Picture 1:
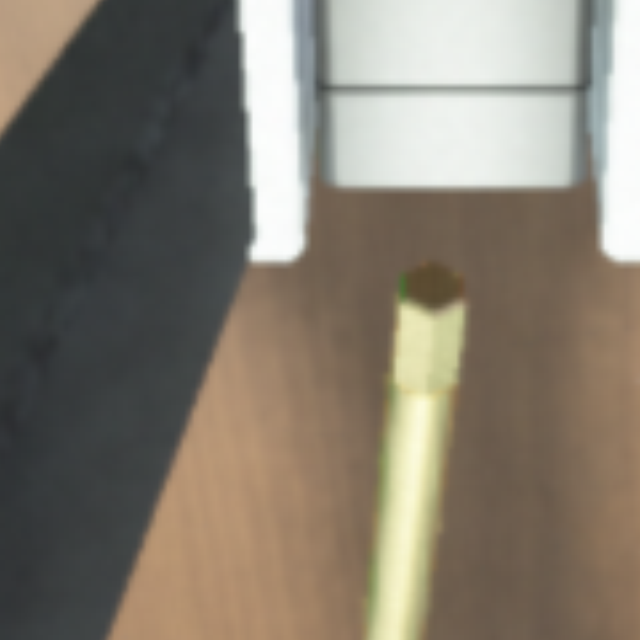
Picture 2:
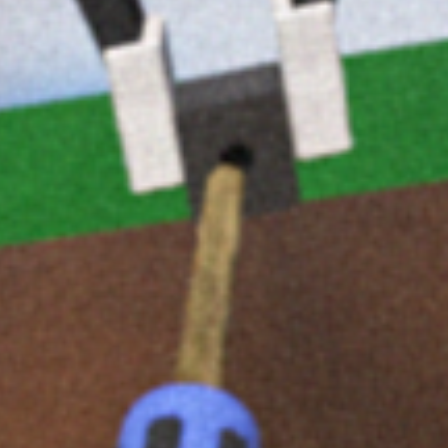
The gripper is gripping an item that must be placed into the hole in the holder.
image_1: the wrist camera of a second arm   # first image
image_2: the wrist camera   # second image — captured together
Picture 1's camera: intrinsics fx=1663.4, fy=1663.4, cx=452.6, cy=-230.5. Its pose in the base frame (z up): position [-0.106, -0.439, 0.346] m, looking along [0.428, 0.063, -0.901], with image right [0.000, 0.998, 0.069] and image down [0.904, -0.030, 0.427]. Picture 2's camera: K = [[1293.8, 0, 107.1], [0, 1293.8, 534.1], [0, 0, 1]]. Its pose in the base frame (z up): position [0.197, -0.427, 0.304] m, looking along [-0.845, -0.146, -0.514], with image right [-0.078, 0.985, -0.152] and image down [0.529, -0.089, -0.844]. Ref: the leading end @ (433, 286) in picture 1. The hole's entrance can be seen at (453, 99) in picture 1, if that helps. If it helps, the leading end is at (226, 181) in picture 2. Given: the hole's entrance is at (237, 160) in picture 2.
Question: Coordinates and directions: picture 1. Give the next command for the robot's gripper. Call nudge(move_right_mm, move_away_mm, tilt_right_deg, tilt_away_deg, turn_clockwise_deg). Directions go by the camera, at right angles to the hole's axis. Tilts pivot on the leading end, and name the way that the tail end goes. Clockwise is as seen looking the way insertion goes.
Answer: nudge(1.6, 1.9, 5, -7, -3)
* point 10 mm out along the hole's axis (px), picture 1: (453, 201)
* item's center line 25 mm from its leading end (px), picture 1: (411, 476)
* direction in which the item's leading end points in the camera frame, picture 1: [0.08, -0.84, -0.54]
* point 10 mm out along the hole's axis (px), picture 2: (238, 177)
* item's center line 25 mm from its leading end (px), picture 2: (216, 255)
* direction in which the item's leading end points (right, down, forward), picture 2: [0.13, -0.64, 0.76]
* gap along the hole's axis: 0.017 m
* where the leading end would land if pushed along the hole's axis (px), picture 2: (226, 151)
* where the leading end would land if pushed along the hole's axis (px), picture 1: (432, 114)
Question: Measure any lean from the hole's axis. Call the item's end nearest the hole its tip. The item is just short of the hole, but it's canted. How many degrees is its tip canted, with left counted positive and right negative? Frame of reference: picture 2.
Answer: -4°
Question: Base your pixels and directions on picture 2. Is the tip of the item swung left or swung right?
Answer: It's swung right.
